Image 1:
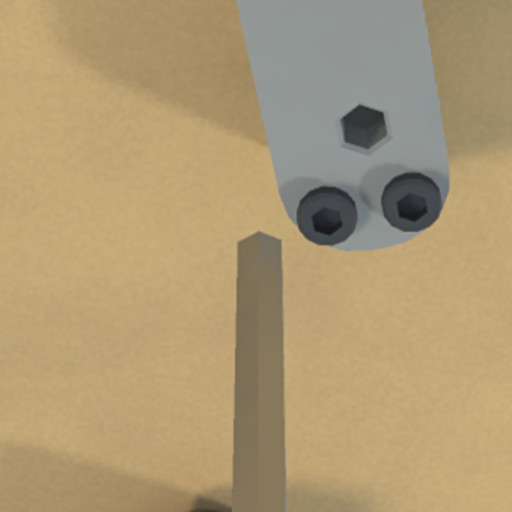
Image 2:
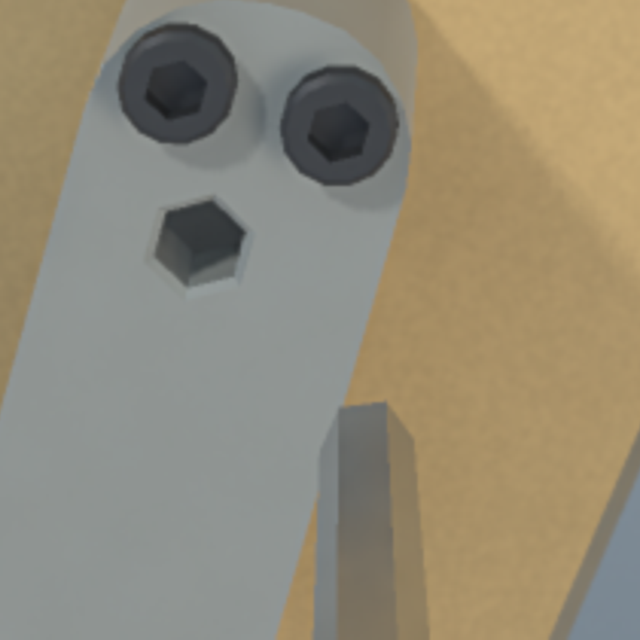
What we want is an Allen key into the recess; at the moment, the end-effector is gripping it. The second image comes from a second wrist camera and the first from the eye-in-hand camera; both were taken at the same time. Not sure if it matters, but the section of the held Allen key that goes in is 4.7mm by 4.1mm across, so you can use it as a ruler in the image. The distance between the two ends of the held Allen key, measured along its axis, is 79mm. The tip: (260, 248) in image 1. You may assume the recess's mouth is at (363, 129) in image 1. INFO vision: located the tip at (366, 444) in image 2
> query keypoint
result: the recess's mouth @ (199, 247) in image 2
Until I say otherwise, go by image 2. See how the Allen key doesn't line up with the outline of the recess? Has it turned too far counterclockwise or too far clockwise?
clockwise

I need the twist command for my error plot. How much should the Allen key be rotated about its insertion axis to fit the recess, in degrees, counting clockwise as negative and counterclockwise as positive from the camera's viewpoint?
9°

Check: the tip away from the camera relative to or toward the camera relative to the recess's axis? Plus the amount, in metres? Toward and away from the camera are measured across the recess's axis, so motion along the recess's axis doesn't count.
0.0005 m away

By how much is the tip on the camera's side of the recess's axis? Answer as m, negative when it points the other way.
-0.0005

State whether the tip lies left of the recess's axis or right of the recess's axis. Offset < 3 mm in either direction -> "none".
Right

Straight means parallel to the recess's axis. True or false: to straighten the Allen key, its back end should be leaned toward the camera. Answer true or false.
false

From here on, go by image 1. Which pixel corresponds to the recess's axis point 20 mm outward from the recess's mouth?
(367, 219)

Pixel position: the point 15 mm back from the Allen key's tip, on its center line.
(260, 360)

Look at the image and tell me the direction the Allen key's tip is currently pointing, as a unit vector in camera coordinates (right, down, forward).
[-0.08, -0.58, 0.81]

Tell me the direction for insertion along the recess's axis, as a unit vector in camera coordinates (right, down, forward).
[-0.05, -0.42, 0.90]

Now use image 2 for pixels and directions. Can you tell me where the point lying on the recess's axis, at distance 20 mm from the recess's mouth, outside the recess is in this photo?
(163, 397)

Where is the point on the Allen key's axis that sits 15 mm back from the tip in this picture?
(368, 532)

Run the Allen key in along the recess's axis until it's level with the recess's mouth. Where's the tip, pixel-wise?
(380, 281)

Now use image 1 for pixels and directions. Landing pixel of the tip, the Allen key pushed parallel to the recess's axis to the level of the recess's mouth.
(268, 150)

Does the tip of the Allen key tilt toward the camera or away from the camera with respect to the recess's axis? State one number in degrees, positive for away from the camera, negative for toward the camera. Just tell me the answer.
-10

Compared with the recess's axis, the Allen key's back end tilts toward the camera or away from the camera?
Away
